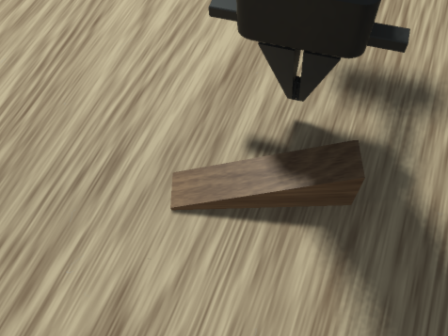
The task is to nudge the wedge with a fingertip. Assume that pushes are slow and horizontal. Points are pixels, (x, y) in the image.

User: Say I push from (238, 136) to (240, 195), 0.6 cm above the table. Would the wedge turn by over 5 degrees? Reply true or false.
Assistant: true
